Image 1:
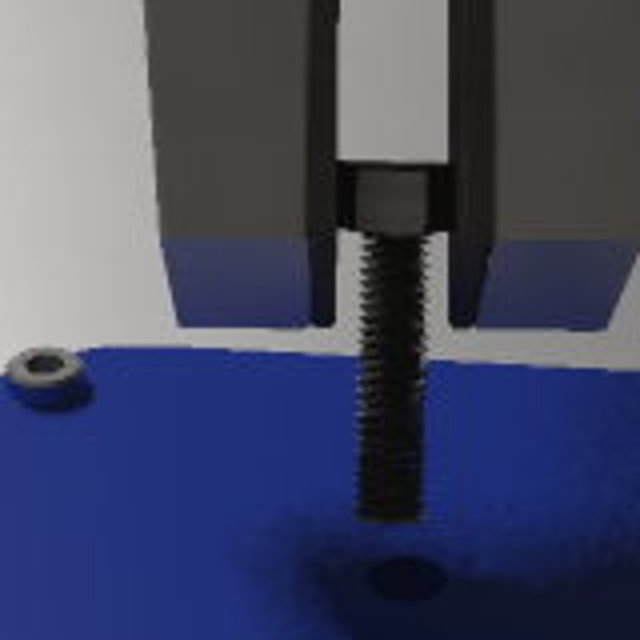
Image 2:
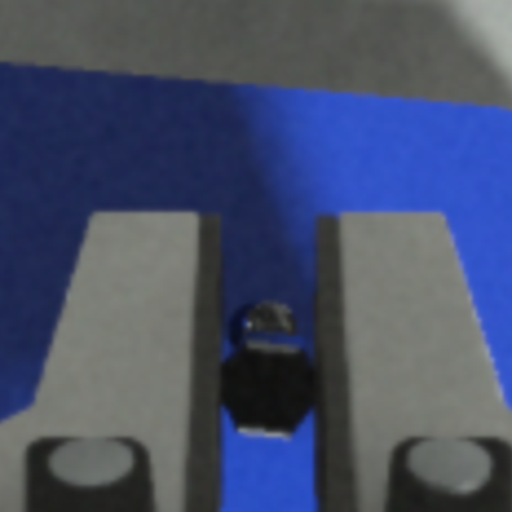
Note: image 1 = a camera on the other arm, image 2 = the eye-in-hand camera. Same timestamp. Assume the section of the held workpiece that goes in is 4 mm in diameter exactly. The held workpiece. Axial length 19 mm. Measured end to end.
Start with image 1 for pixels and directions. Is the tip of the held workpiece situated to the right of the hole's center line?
no
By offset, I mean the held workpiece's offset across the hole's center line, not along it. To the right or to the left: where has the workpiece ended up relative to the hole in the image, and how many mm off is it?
To the left, 1.1 mm
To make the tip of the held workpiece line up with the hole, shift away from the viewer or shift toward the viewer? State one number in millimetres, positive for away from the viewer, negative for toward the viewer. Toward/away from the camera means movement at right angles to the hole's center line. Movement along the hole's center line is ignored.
-0.5
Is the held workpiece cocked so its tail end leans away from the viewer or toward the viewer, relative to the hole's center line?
away
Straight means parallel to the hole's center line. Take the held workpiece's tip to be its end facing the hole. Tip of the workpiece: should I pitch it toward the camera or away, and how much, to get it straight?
Away, 24°
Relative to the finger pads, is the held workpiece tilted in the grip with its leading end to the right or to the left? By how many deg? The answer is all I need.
left, 1 deg
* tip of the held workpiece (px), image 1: (389, 520)
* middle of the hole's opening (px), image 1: (407, 579)
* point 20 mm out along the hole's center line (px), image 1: (415, 254)
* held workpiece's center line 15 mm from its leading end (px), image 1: (395, 242)
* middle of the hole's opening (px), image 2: (256, 330)
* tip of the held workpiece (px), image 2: (270, 327)
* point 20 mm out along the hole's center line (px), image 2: (256, 269)
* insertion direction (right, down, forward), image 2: [0.00, 0.36, 0.93]
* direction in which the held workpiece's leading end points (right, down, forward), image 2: [0.01, -0.06, 1.00]
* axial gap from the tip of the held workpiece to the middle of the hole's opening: 3.5 mm
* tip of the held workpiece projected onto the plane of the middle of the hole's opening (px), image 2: (270, 337)
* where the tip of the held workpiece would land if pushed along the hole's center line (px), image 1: (388, 573)
